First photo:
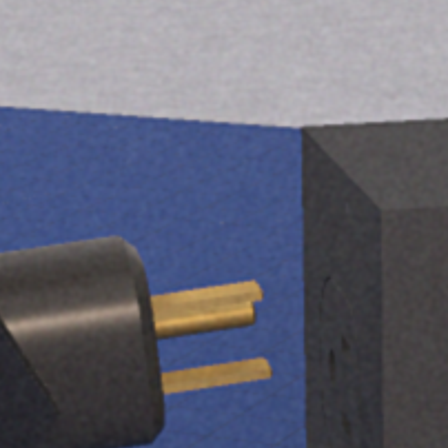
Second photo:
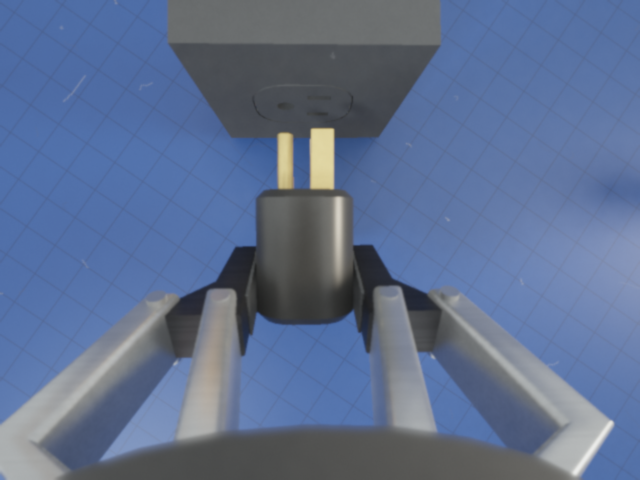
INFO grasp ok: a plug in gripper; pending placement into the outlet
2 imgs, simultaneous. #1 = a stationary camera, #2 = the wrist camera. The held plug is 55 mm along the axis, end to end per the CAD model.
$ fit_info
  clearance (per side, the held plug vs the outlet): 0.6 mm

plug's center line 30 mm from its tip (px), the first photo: (72, 348)
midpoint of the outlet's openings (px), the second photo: (303, 106)
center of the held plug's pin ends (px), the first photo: (259, 320)
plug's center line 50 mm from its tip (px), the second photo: (305, 294)
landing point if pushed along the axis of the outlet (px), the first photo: (339, 315)

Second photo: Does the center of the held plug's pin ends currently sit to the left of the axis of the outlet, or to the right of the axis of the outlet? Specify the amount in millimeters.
right, 0.2 mm

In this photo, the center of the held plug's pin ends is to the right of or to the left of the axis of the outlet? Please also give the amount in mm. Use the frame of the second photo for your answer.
right, 0.2 mm
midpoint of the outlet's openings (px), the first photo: (339, 377)

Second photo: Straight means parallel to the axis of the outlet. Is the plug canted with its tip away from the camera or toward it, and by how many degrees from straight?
Tip toward the camera, 5°

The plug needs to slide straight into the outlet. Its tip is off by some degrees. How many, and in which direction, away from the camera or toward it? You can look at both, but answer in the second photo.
5 degrees, toward the camera.
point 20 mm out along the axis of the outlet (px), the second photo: (303, 165)

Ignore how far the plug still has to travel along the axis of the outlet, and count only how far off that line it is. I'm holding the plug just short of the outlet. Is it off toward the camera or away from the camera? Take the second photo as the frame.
It's off toward the camera.

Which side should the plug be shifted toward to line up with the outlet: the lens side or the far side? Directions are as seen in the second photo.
the far side

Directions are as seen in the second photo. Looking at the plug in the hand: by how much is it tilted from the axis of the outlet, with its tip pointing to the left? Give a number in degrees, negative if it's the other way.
0
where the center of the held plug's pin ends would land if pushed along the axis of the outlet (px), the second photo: (303, 92)
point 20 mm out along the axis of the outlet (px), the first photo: (216, 385)
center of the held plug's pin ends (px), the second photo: (304, 133)
